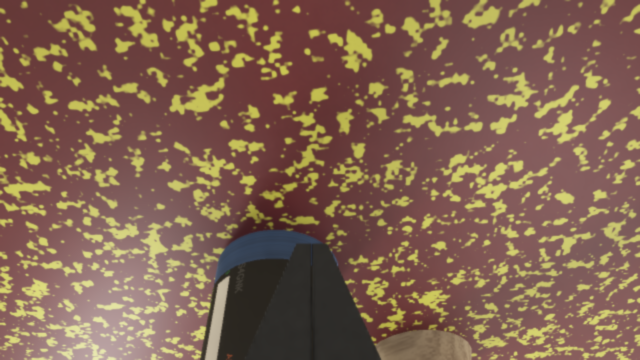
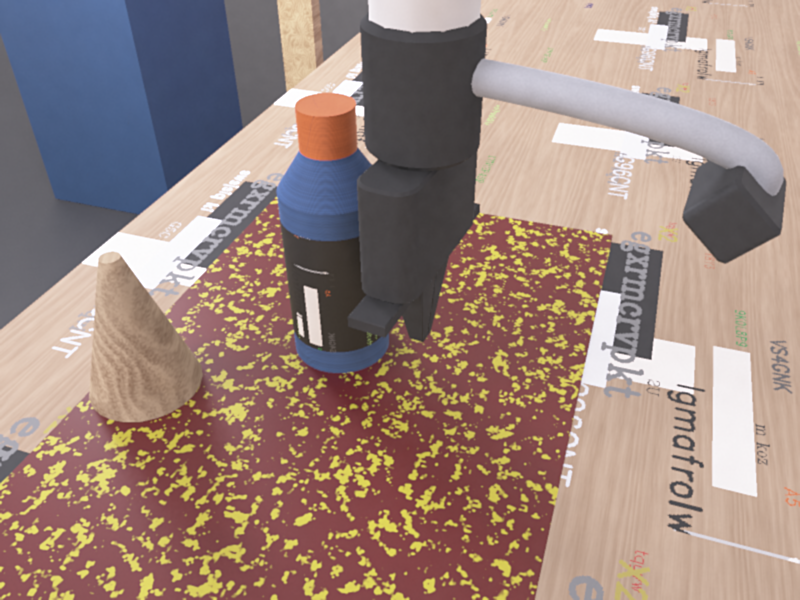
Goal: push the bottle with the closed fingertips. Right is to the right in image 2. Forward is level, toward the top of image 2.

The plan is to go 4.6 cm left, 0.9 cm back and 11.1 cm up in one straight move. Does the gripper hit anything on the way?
No.
